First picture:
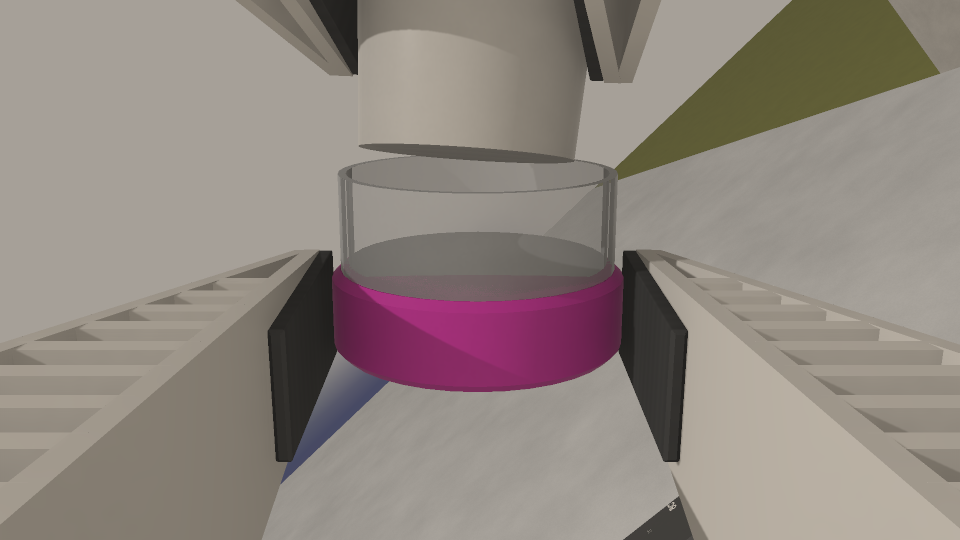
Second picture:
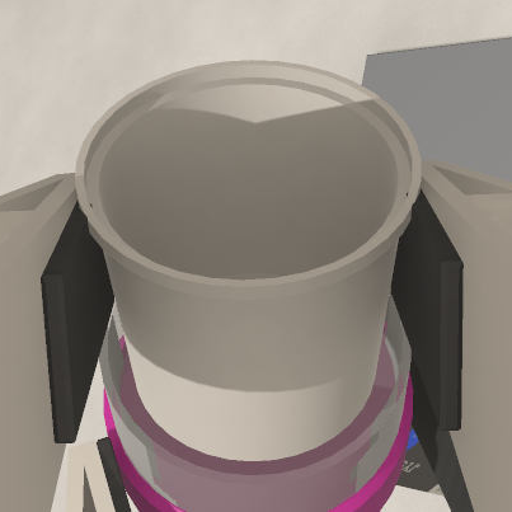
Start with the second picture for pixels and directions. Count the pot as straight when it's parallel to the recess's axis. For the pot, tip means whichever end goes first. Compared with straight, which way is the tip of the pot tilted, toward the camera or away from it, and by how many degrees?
Toward the camera, 11°
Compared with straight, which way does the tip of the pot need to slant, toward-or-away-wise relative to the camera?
Away from the camera
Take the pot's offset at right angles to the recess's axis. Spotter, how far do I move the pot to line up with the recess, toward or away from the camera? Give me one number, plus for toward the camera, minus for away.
-5.6 mm
